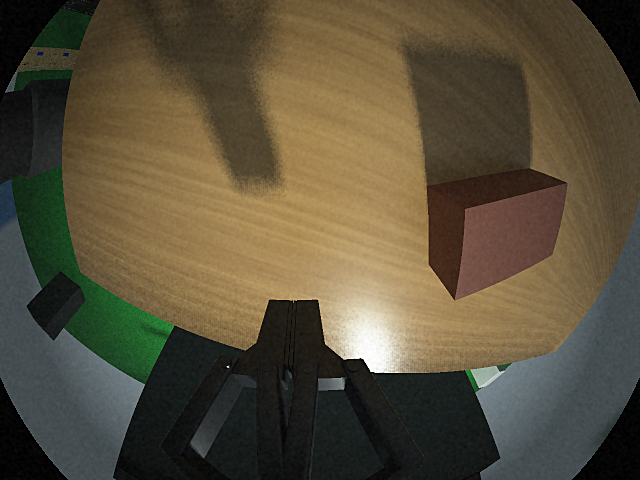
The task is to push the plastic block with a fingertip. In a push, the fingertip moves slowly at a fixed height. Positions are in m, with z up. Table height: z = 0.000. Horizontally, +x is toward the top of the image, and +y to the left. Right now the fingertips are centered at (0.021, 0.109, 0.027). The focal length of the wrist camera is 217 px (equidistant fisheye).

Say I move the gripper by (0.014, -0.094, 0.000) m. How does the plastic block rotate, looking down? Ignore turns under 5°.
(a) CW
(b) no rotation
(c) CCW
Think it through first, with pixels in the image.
The push goes from (294, 309) to (480, 274).
In the image, it goes mostly right.
The center of mass is at (503, 224). Projected to the push's height, it's at (516, 233).
The push's line passes below the center of mass.
Pushing right, below the center of mass, turns it counterclockwise.
Answer: c

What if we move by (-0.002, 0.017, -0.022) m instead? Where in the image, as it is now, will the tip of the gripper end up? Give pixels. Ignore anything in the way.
(267, 282)
